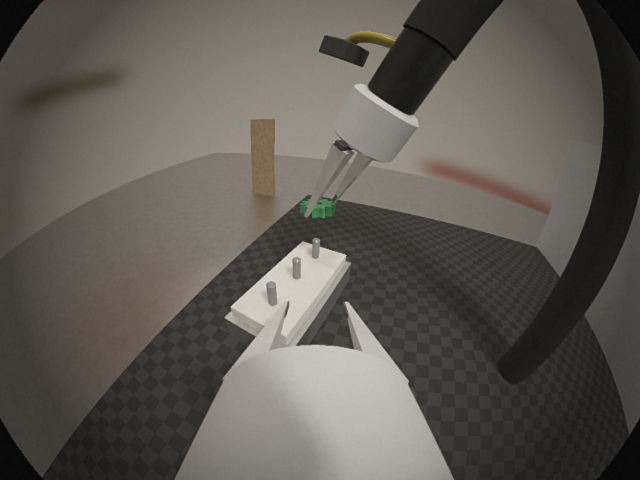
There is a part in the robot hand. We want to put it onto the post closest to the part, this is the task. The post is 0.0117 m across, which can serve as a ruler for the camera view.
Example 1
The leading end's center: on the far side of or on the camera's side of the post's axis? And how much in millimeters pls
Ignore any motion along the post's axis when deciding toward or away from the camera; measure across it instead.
Unclear from this view: somewhere between 3.0 mm to the camera's side and 10.0 mm to the far side. A closer look or another angle would help.

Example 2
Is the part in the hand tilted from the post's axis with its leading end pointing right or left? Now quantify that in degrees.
Right, 2°

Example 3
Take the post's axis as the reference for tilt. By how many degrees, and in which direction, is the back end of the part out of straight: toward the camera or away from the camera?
4°, away from the camera

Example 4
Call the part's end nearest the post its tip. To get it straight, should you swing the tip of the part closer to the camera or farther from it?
farther
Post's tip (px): (316, 239)
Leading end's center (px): (317, 212)
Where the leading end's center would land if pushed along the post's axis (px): (316, 239)
